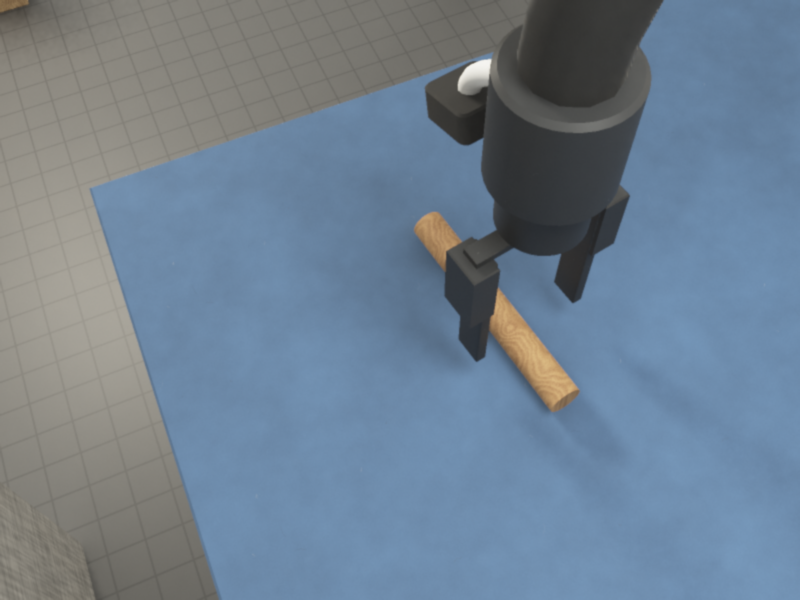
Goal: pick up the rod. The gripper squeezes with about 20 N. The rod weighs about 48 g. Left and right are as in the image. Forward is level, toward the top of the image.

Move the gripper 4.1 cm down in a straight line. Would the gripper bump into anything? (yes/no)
yes
